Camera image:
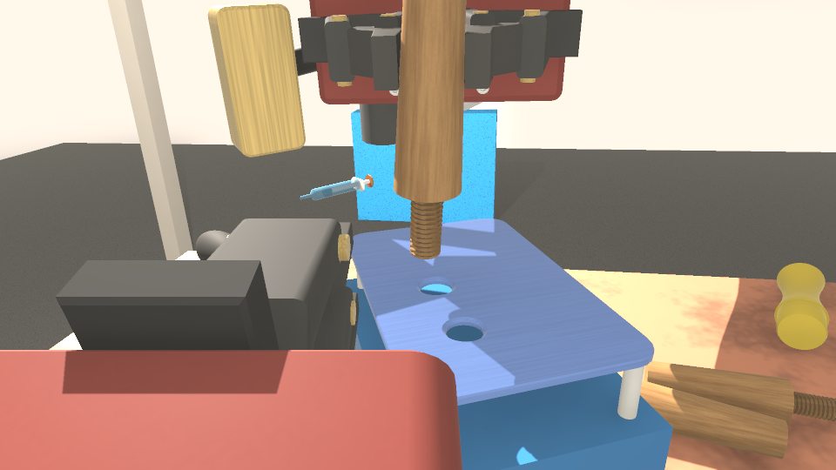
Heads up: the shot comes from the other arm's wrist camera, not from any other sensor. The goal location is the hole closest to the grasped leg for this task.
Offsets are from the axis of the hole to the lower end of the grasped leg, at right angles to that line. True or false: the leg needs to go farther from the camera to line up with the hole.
True

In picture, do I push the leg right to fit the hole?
Yes

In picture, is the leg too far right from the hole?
No

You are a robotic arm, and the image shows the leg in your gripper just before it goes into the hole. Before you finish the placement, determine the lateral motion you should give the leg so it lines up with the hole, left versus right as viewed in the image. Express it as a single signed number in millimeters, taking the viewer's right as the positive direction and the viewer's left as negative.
+3.4 mm

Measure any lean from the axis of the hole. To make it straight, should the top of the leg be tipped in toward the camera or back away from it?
It should be tipped 7 degrees back away from the camera.

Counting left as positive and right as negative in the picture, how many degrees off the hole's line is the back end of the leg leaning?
-3°

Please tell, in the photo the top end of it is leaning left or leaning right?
right
